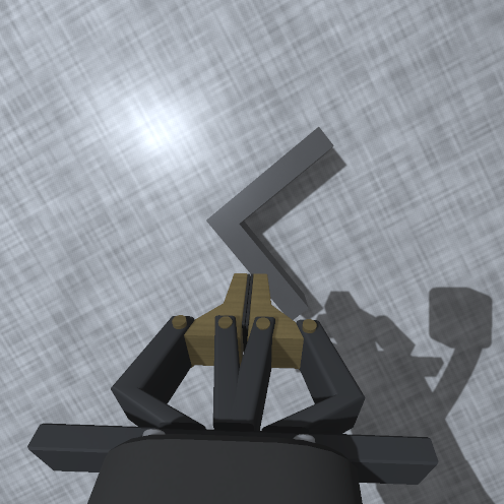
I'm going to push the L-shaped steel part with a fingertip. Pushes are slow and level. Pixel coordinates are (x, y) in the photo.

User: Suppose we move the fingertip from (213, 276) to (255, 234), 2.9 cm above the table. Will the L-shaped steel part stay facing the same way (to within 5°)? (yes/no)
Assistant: yes
